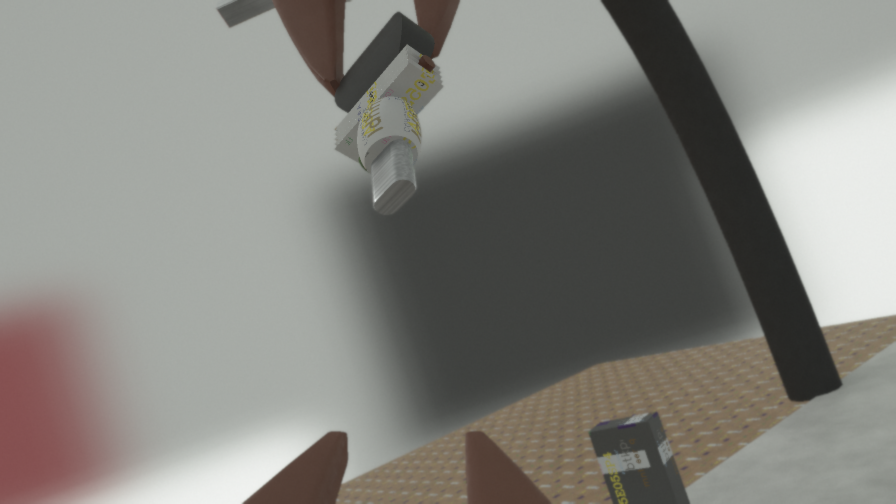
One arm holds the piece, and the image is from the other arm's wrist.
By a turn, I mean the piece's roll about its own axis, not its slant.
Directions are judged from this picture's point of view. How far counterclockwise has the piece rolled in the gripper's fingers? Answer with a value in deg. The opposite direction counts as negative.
28.0
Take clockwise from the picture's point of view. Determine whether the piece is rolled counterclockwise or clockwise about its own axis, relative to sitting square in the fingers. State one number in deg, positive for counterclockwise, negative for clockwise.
28.0
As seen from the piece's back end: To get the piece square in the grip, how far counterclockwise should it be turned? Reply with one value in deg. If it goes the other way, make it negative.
28.0
